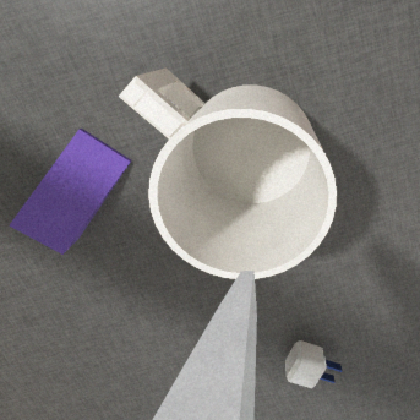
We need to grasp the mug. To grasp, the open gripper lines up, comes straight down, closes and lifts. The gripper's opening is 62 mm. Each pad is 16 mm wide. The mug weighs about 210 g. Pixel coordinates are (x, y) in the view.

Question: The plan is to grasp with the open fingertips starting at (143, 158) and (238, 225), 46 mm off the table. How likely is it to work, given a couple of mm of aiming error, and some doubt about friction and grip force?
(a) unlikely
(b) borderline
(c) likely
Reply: a
